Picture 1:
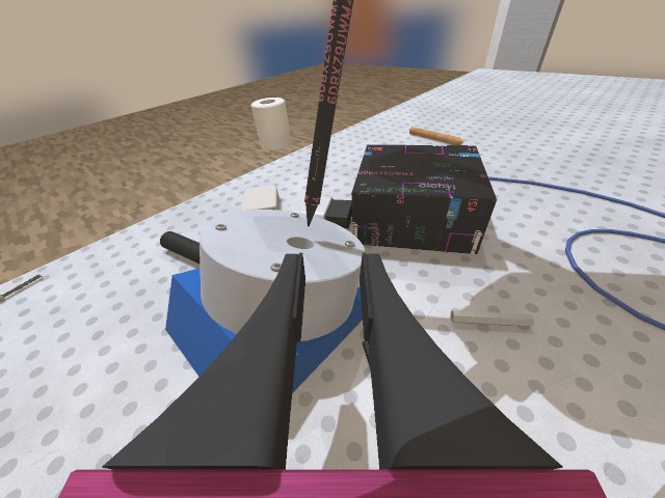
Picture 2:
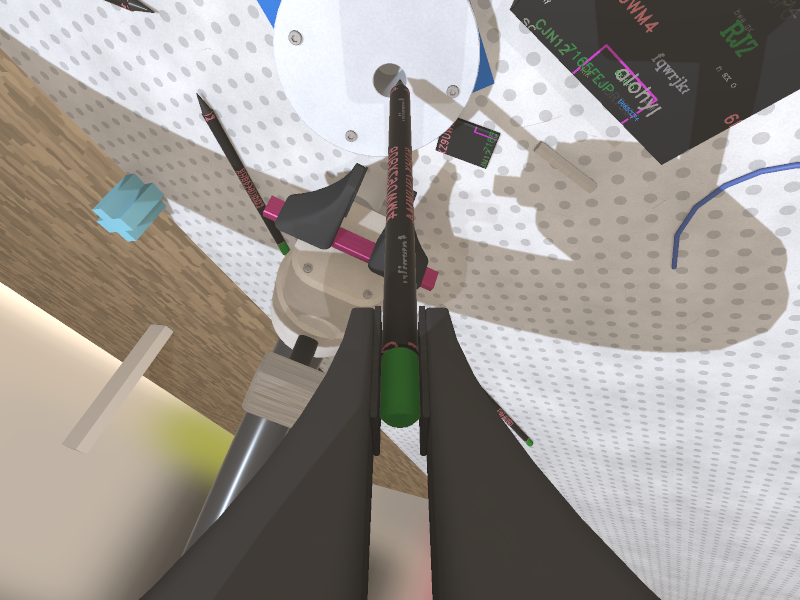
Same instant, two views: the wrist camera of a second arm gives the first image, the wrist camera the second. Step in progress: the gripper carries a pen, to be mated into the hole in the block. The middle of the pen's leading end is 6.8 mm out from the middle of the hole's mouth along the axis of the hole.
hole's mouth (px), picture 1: (300,242)
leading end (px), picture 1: (308,226)
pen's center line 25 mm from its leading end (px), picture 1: (316,174)
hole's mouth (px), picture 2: (389,81)
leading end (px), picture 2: (400,80)
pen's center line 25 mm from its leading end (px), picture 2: (400,111)
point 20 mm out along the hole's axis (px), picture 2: (389,104)
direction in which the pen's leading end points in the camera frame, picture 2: [0.00, -0.74, 0.68]
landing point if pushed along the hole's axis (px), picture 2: (400,72)
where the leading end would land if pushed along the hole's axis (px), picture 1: (306,239)
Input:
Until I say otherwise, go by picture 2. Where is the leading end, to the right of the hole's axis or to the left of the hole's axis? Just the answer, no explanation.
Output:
right
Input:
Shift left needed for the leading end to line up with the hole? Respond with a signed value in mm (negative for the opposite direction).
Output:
3.8
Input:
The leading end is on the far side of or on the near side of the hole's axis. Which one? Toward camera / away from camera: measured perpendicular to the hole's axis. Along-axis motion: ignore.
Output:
near side
